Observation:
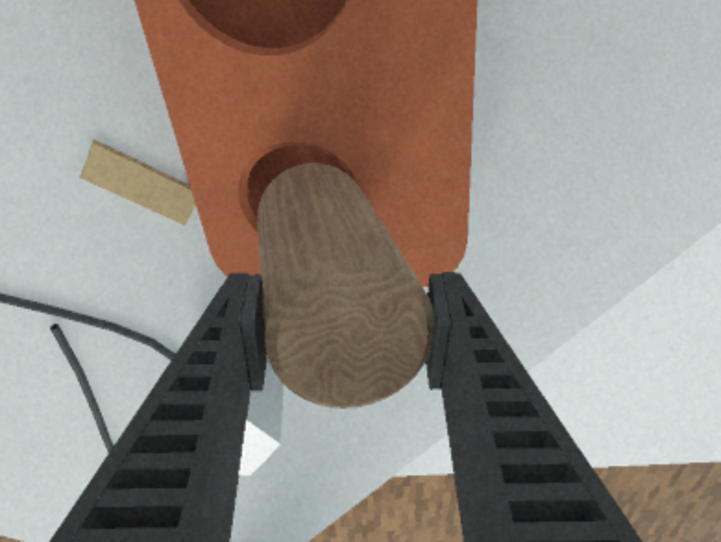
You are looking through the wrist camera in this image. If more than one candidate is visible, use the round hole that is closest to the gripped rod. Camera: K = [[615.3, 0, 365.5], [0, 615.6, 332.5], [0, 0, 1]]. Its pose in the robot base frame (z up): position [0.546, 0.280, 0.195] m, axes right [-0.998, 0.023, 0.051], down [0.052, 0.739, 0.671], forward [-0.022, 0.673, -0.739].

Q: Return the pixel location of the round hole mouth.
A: [299, 200]

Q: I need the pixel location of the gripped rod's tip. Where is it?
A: [313, 217]

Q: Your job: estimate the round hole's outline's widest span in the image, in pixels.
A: 110

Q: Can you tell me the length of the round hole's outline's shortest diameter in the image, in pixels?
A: 94

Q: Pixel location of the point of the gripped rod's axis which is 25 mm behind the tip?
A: [322, 247]

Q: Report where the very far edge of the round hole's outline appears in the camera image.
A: [291, 243]

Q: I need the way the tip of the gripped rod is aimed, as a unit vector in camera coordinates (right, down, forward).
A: [-0.17, -0.46, 0.87]

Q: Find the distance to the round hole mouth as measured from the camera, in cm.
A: 18.2 cm

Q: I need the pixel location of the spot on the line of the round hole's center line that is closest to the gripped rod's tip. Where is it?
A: [297, 210]

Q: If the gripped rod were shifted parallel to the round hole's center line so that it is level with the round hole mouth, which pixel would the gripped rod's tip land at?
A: [314, 206]

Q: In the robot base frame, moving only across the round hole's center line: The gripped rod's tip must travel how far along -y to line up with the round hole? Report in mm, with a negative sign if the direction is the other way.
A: 2

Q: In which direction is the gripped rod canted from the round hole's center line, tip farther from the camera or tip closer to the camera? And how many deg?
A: 17° farther

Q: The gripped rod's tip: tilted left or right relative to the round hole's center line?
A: Left

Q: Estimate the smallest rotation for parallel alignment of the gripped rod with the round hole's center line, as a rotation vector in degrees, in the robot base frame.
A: [-14, 13, 1]

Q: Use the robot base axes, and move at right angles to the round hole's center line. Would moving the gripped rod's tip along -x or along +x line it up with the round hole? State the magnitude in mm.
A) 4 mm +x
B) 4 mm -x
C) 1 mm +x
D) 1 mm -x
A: A

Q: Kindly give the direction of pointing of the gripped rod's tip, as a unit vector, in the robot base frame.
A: [0.13, 0.24, -0.96]

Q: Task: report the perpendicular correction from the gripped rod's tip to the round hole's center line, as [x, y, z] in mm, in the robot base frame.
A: [4.2, -2.2, -0.4]
